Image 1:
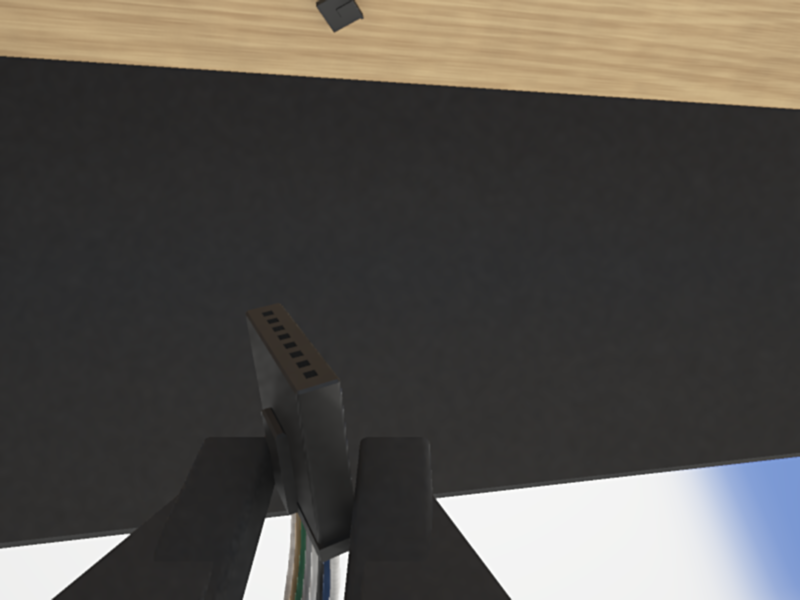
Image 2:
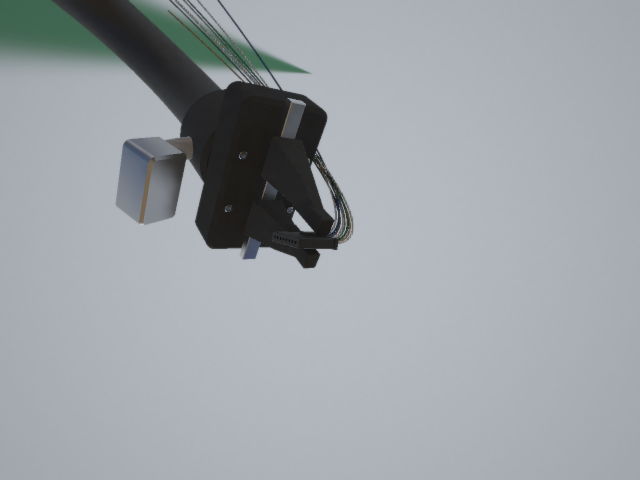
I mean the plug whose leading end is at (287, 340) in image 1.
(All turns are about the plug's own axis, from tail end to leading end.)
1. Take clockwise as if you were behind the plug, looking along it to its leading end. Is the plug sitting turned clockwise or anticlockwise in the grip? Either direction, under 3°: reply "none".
clockwise

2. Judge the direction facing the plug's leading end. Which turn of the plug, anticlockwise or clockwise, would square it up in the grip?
clockwise

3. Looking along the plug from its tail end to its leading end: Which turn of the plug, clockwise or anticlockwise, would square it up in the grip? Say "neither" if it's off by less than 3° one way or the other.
anticlockwise
